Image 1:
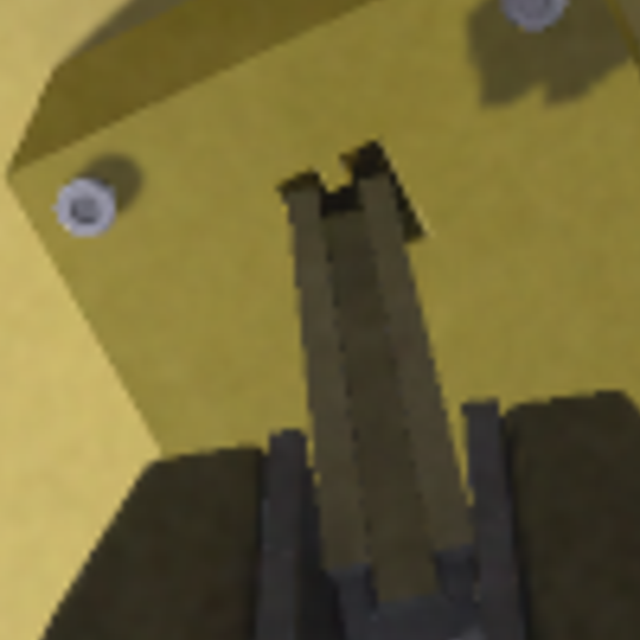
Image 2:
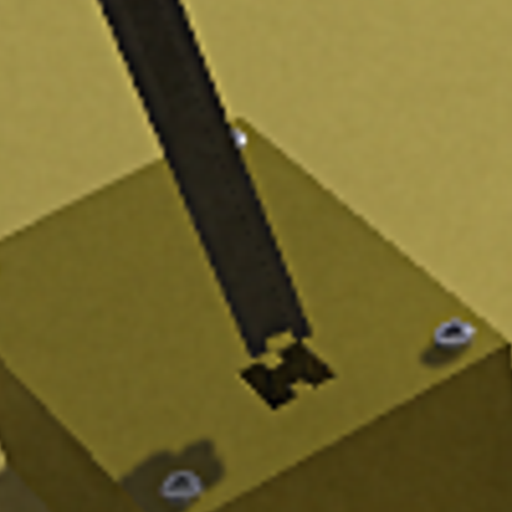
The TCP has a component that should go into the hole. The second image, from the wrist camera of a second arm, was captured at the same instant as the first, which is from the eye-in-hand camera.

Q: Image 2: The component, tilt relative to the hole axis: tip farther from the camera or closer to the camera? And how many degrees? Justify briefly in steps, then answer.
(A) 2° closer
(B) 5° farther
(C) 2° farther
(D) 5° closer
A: Tip at [274, 330]
30 mm back along its center line: [200, 149]
If it were straight, that would be at [215, 139]
The difference has a component of 4.9 px closer to the camera
At about 4.66 px/mm, that's 4.9 / 4.66 = 1.1 mm
Its rear end leans asin(1.1 / 30) = 2° that way, so its tip points farther from the camera
So: C

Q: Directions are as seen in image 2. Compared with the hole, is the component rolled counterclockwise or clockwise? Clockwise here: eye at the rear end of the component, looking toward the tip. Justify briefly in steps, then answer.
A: Across its tip, its midline runs from [247, 340] to [301, 319]
Matched to the hole, that would run from [250, 345] to [298, 315]
So it's rolled about 16° clockwise
So: clockwise

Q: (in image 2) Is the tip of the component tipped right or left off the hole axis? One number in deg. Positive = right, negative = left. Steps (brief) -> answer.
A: Tip at [274, 330]
30 mm back along its center line: [200, 149]
If it were straight, that would be at [215, 139]
The difference has a component of 17.5 px left
At about 8.18 px/mm, that's 17.5 / 8.18 = 2.1 mm
Its rear end leans asin(2.1 / 30) = 4° that way, so its tip points right
So: +4
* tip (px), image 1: [346, 231]
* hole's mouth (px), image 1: [352, 210]
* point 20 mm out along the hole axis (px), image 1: [349, 290]
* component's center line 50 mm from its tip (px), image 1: [383, 448]
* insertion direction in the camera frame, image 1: [0.07, -0.52, 0.85]
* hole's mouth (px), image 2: [286, 374]
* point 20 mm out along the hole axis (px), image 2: [249, 255]
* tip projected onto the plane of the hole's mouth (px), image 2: [289, 378]
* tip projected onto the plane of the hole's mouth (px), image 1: [348, 199]
